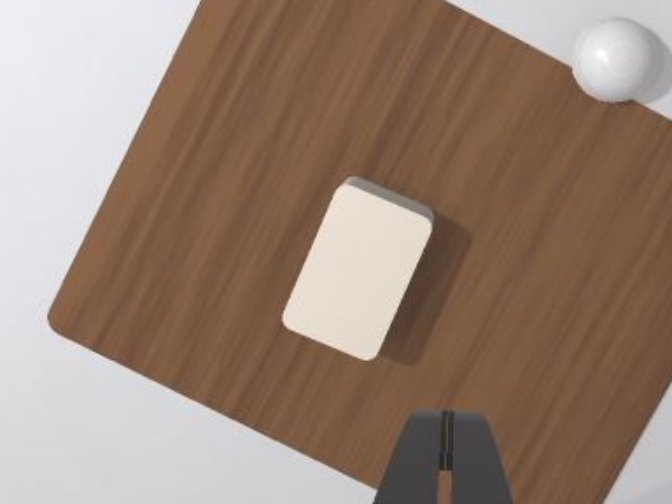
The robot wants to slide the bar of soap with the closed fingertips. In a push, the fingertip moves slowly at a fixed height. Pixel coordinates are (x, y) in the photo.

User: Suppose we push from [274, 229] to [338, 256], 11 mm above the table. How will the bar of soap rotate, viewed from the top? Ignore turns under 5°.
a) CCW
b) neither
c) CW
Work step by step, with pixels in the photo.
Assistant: In the photo, it goes mostly right.
The center of mass is at [360, 266].
The push's line passes through the center of mass.
Pushing right, through the center of mass, slides it with almost no turn.
Answer: b
